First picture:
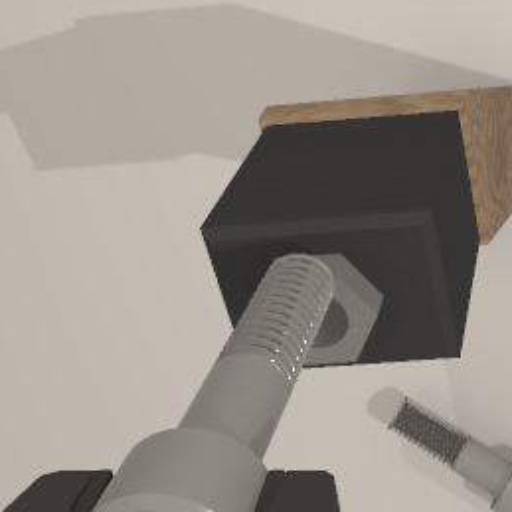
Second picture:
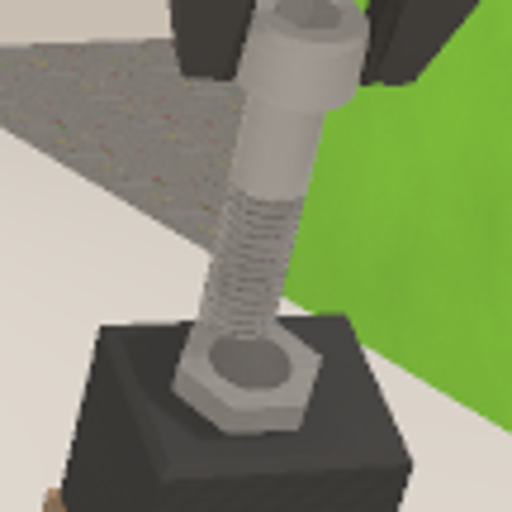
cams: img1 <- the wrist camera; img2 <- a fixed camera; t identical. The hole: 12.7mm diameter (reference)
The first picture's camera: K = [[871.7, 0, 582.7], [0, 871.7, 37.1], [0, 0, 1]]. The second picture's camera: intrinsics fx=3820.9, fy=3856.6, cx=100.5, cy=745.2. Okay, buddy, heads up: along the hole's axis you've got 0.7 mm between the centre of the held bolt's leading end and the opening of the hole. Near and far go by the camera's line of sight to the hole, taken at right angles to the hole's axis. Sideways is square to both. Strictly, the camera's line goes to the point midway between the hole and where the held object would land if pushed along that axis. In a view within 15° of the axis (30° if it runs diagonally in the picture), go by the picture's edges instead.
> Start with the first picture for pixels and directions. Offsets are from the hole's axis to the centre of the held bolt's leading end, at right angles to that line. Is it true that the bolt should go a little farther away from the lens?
Yes

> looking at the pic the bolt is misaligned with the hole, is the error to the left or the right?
to the left

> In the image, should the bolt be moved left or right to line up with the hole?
Right

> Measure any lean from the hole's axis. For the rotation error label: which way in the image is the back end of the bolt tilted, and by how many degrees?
Left, 2°

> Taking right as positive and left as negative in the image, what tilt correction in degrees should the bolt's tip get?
-2°

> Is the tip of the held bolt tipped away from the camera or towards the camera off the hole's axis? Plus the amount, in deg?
Away, 5 degrees

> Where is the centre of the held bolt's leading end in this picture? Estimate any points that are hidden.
(301, 282)

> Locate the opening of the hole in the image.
(312, 320)

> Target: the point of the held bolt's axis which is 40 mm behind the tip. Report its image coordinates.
(206, 470)

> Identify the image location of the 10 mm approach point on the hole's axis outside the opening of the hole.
(294, 363)

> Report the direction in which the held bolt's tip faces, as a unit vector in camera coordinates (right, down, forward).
[-0.01, -0.32, 0.95]

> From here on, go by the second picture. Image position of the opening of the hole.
(250, 361)

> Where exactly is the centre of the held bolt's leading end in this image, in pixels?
(236, 317)

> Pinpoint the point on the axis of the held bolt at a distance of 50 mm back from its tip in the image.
(303, 32)

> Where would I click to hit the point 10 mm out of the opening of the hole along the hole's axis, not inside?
(264, 310)

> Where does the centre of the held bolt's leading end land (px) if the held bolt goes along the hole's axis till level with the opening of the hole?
(235, 321)

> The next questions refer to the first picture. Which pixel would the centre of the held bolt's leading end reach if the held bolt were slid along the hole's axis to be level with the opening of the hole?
(302, 279)

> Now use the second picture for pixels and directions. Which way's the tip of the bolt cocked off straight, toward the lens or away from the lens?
Toward

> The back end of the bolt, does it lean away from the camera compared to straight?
Yes

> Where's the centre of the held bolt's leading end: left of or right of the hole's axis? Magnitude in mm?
Left, 3.7 mm

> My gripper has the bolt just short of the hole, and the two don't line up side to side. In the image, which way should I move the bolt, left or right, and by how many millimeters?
Right, 3.7 mm
